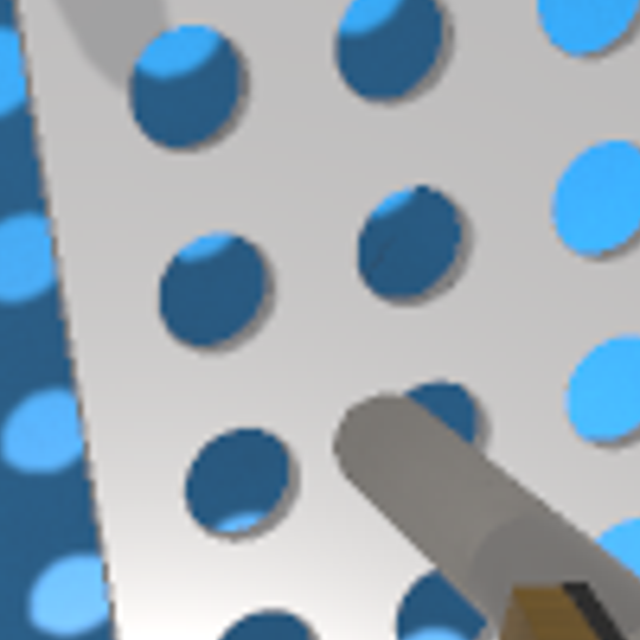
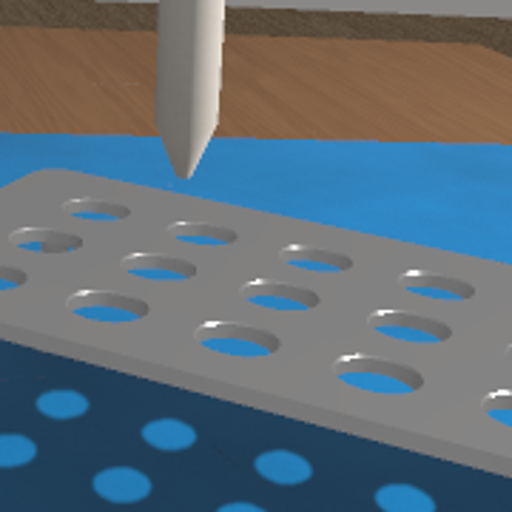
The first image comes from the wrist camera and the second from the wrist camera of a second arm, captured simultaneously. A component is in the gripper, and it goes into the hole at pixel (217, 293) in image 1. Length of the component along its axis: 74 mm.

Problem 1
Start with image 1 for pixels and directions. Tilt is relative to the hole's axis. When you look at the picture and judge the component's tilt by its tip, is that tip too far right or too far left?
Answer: The tip is too far right.

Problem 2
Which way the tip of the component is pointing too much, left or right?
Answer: It points too much to the right.

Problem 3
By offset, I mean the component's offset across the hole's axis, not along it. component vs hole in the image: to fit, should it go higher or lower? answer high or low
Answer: high

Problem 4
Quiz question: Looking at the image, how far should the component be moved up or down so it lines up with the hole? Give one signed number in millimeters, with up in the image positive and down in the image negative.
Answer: +6 mm

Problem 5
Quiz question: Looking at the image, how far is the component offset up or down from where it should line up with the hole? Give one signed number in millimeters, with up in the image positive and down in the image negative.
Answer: -6 mm

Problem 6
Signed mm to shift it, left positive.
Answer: 5 mm

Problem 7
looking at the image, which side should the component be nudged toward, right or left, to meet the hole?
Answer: left
